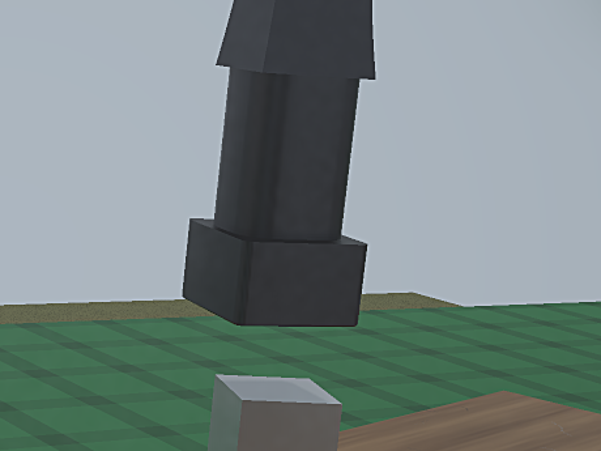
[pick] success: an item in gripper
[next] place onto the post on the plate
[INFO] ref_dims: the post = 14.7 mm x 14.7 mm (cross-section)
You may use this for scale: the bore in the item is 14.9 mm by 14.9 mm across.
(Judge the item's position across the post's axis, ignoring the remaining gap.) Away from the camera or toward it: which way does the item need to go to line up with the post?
toward
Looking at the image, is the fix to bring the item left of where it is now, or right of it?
The fix is to bring it right.
